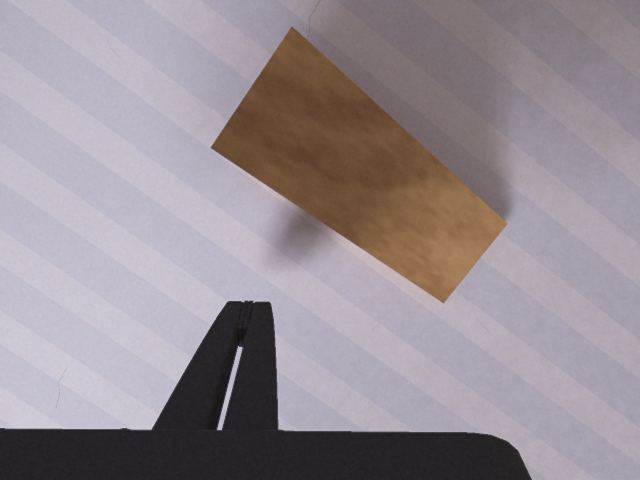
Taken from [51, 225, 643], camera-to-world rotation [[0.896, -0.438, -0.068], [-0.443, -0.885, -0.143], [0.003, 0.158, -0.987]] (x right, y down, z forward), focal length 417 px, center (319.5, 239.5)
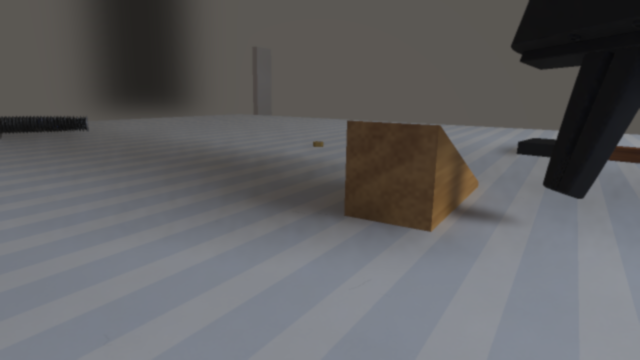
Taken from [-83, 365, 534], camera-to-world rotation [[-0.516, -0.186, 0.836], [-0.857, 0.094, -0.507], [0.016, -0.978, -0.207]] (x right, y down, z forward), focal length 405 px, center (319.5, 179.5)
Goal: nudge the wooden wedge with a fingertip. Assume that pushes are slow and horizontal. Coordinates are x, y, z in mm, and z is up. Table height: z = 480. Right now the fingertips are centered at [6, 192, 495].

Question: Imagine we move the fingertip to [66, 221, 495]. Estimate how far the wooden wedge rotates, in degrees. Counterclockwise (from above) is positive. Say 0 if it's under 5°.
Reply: 30

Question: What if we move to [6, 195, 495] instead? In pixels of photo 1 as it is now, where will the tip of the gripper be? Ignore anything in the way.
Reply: [245, 301]

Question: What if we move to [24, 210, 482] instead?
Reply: [274, 240]

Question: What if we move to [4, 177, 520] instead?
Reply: [253, 379]

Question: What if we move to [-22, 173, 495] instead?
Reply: [206, 383]

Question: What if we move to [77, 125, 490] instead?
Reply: [491, 375]

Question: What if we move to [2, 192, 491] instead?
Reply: [242, 311]
